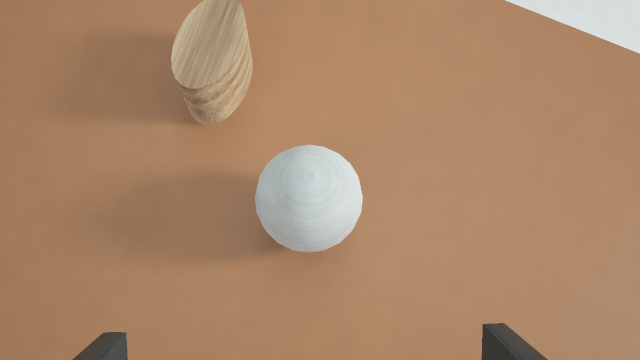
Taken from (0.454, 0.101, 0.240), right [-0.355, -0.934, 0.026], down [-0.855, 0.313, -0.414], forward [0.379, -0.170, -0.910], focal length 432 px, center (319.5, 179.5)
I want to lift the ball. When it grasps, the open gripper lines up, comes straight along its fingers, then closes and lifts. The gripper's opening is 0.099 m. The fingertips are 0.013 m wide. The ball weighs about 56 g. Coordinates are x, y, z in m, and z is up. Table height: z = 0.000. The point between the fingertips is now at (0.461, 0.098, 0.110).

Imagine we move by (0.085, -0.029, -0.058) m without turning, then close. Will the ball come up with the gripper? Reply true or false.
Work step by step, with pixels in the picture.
Open fingertips: (201, 159) and (404, 157)
Their height above the table: 0.052 m
Way in: clear.
The fingers overlap it by 0.008 m from their tips.
They meet a corner or a slope.
That's too steep for friction to hold.
Answer: false

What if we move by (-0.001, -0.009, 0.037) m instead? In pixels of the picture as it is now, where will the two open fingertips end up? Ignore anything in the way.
(104, 331) and (586, 320)

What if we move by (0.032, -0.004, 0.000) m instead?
(121, 244) and (442, 239)
